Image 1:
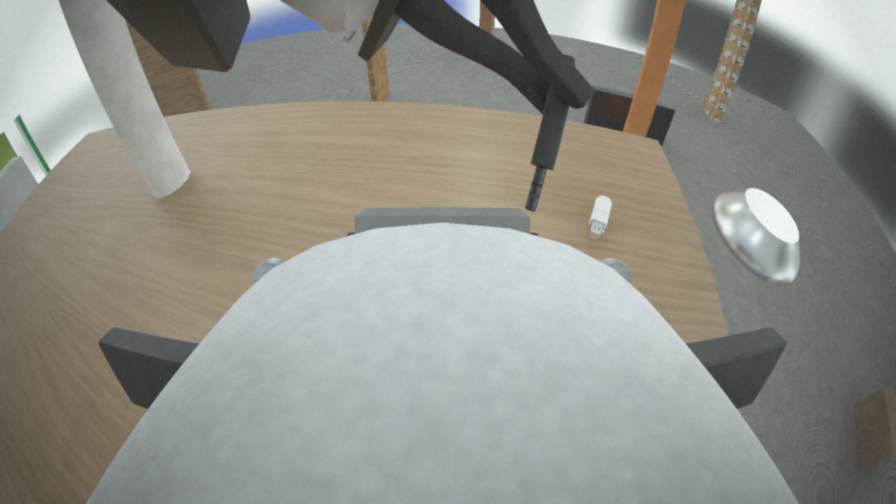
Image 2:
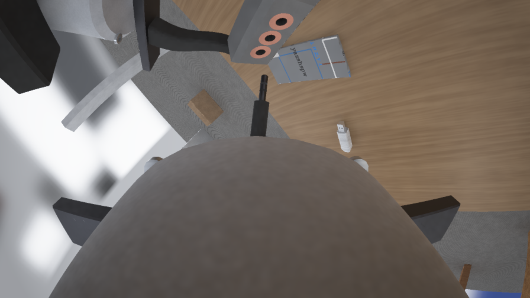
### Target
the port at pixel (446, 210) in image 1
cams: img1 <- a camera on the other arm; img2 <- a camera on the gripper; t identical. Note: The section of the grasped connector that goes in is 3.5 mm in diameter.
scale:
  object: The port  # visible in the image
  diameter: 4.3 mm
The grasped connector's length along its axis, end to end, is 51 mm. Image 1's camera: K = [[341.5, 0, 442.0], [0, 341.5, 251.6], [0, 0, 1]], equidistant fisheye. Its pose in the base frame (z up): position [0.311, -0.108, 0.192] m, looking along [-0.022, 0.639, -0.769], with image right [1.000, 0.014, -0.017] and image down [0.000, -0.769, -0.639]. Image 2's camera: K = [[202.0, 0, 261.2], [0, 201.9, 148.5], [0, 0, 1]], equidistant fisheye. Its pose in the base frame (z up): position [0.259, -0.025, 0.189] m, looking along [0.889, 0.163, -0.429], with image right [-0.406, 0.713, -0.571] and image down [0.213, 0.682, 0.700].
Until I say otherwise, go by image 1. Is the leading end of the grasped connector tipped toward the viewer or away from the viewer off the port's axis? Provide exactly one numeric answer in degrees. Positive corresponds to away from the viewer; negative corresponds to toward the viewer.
+11
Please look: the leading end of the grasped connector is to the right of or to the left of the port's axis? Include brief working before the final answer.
Leading end at (529, 210), port at (446, 210)
Gap along the axis ≈ 1.5 mm
Pushed straight in, it lands at (530, 215)
Its miss has a component of 84.0 px to the right
Scale that way ≈ 3.48 px/mm
Offset = 84.0 / 3.48 = 24.1 mm
Answer: right
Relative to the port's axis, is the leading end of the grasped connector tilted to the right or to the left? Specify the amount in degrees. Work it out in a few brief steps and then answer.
Leading end at (529, 210)
50 mm back along its center line: (567, 61)
If it were straight, that would be at (521, 67)
The difference has a component of 41.8 px to the right
At about 2.99 px/mm, that's 41.8 / 2.99 = 14.0 mm
Its rear end leans asin(14.0 / 50) = 16° that way, so its leading end points to the left
Answer: left, 16°
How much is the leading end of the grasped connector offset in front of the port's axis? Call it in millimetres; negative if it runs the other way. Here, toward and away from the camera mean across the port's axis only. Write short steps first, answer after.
Image 1: leading end at (529, 210), port at (446, 210)
Image 2: leading end at (264, 75), port at (270, 38)
Let g be the gap along the axis, d the offset away from image 1's camera, and s the offset to the right in image 1
s ≈ 24.2 mm
In image 1 it looks 0.3 mm out along the axis: 0.99 g - 0.13 d + 0.02 s = 0.3
In image 2 it looks -7.6 mm across the axis (right is positive): 0.73 d - 0.69 s = -7.6
Solving: g = 1.5 mm, d = 12.5 mm
Answer: -12.5
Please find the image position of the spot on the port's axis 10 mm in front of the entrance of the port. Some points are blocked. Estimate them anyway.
(445, 175)
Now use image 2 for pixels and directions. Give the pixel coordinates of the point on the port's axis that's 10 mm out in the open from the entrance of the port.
(276, 58)
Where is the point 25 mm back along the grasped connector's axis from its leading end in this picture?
(259, 124)
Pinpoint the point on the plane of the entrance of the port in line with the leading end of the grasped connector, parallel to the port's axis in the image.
(264, 72)
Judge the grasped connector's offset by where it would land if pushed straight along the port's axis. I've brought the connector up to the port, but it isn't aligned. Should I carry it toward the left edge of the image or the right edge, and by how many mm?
The right edge, 6.3 mm
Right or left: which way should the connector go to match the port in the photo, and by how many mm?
Right, 6.3 mm
